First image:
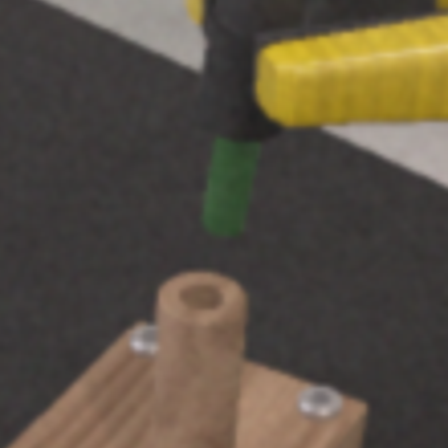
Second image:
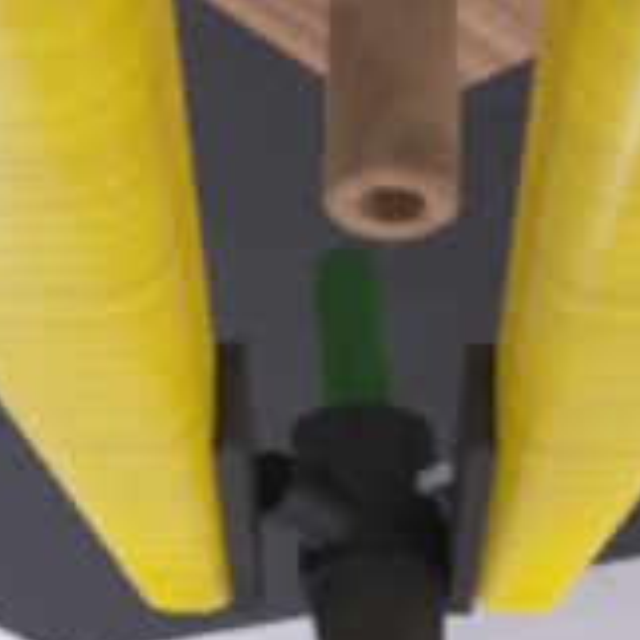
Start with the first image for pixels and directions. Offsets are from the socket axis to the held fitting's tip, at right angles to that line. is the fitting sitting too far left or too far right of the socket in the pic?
too far right
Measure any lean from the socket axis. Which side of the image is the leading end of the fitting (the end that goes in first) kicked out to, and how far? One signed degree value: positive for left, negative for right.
5°
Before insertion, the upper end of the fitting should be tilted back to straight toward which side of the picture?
Left
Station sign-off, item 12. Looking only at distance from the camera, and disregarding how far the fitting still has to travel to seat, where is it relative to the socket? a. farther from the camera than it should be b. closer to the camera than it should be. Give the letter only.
a
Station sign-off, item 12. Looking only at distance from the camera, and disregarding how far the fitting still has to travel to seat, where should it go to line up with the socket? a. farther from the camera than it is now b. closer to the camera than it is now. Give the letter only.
b
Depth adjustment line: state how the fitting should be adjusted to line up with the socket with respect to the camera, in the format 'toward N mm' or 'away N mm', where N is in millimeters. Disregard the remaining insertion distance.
toward 5 mm
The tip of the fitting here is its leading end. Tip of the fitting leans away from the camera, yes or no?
Yes
